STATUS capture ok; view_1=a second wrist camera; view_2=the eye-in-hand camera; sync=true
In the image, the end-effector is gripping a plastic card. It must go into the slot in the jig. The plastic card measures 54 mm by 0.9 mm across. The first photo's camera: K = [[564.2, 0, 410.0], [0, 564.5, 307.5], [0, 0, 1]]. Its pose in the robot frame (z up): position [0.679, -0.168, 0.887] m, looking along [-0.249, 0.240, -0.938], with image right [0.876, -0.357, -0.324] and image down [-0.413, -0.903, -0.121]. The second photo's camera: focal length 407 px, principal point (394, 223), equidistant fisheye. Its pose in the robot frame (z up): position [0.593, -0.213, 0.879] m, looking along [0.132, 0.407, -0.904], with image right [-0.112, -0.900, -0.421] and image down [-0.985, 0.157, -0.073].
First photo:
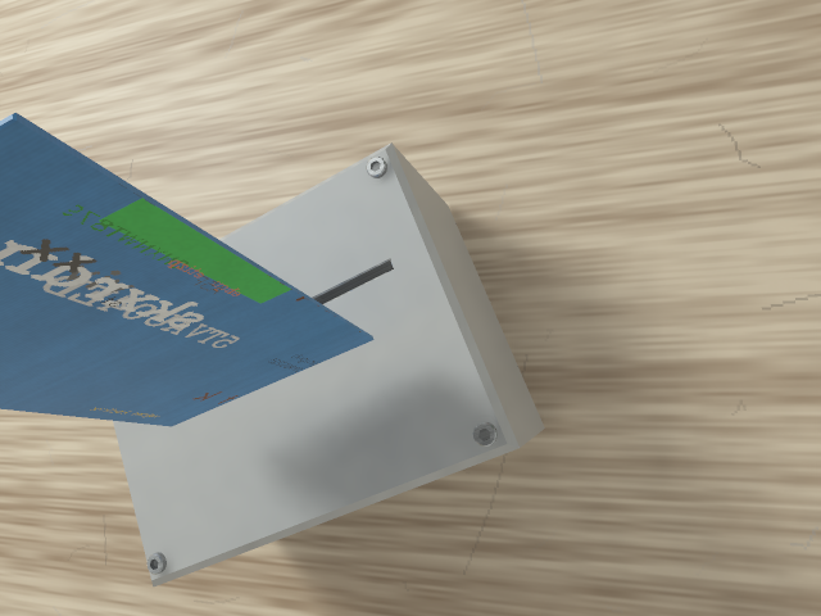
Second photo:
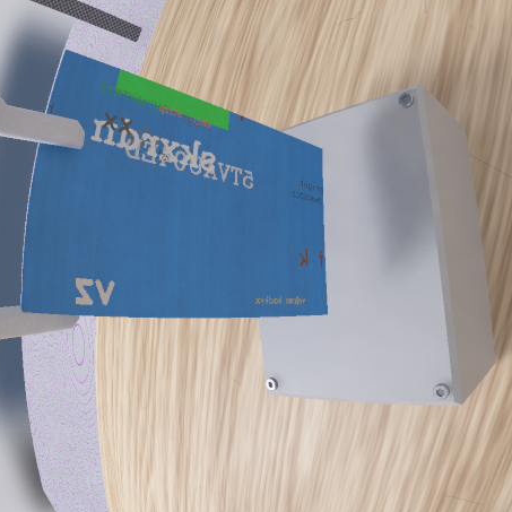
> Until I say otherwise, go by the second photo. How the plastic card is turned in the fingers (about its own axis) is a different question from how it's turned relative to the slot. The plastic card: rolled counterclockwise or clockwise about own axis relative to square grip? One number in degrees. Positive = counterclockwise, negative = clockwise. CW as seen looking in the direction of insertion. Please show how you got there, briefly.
Across its tip, its midline runs from (322, 153) to (327, 310)
Square in the fingers, that would run from (332, 150) to (316, 309)
So it's rolled about 10° counterclockwise
Final answer: 10
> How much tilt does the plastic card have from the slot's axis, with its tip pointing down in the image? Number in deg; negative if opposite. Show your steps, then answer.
Tip at (323, 228)
50 mm back along its center line: (182, 199)
If it were straight, that would be at (196, 214)
The difference has a component of 12.5 px up in the image
At about 4.44 px/mm, that's 12.5 / 4.44 = 2.8 mm
Its back end leans asin(2.8 / 50) = 3° that way, so its tip points down in the image
Final answer: 3
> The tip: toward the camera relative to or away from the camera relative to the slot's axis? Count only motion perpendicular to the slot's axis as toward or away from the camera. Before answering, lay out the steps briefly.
The second photo: tip at (323, 228), slot at (304, 220)
The first photo: tip at (269, 383), slot at (297, 311)
Let g be the gap along the axis, d the offset away from the second photo's camera, and s the offset downward in the second photo
s ≈ 1.8 mm
In the second photo it looks -6.4 mm out along the axis: 0.61 g + 0.79 d - 0.01 s = -6.4
In the first photo it looks 17.7 mm across the axis (down is positive): -0.93 d + 0.36 s = 17.7
Solving: g = 13.3 mm, d = -18.3 mm
Final answer: Toward
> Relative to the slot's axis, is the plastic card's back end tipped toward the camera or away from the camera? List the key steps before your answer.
Tip at (323, 228)
50 mm back along its center line: (182, 199)
If it were straight, that would be at (196, 214)
The difference has a component of 17.1 px away from the camera
At about 2.49 px/mm, that's 17.1 / 2.49 = 6.9 mm
Its back end leans asin(6.9 / 50) = 8° that way, so its tip points toward the camera
Final answer: Away
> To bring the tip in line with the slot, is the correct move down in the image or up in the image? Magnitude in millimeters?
1.8 mm up
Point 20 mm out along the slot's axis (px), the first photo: (251, 300)
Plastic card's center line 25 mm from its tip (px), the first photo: (201, 364)
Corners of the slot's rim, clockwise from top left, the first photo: (211, 349), (389, 259), (393, 268), (213, 357)
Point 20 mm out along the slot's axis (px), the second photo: (267, 216)
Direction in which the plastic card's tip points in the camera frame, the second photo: [0.53, 0.14, 0.83]
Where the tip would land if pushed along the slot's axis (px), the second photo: (345, 231)
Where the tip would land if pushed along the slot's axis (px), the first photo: (298, 382)
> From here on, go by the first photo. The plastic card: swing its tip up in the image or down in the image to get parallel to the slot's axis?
Up
